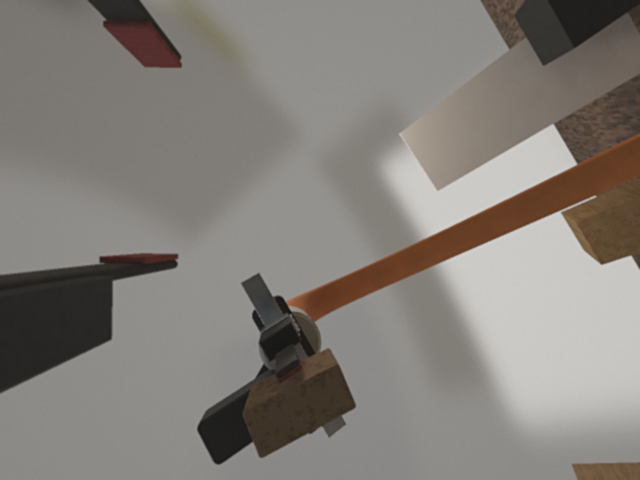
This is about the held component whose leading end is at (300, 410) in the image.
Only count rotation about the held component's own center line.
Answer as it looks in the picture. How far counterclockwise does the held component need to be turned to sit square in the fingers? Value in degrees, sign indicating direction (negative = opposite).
8

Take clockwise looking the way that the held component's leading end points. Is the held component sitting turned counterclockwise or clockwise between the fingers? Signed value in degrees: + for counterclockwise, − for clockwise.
8

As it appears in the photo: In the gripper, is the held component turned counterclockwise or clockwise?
Clockwise

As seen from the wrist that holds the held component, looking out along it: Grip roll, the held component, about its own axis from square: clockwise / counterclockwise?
Counterclockwise
